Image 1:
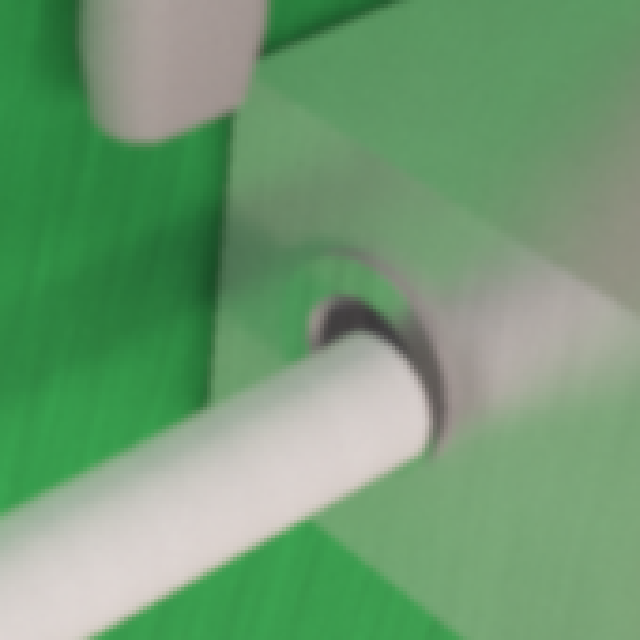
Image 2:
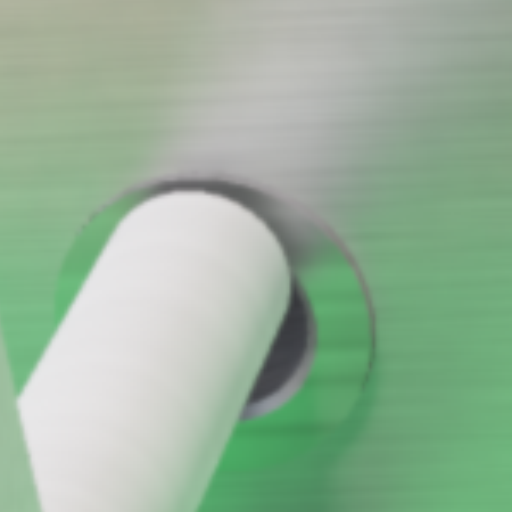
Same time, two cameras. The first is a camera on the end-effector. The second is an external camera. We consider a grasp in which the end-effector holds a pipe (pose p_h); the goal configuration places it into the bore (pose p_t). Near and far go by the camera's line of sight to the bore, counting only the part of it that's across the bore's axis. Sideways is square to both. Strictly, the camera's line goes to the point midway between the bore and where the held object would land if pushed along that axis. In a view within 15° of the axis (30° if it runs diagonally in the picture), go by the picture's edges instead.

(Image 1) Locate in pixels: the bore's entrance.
(360, 365)
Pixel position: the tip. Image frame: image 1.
(379, 396)
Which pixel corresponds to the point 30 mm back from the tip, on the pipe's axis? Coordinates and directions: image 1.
(69, 563)
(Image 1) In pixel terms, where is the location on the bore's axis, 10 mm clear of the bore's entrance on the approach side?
(264, 414)
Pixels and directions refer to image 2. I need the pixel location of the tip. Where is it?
(197, 278)
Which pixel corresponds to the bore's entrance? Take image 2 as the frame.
(213, 327)
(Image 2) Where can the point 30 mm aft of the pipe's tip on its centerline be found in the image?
(86, 495)
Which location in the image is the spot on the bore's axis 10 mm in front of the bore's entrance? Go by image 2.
(174, 394)
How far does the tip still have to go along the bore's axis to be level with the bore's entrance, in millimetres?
2 mm
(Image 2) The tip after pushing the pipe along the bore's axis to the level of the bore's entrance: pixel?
(203, 268)
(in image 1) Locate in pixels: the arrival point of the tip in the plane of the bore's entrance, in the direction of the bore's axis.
(394, 389)
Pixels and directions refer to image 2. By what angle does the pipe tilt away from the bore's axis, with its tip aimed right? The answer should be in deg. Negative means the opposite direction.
-1.7
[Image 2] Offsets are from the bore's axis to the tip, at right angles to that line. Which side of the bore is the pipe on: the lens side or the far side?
the lens side
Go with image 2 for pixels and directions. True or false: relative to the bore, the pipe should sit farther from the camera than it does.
True
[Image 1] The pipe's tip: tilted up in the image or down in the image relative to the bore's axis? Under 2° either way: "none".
none
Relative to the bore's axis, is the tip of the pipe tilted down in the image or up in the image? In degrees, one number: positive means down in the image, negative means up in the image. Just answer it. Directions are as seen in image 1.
-0.7
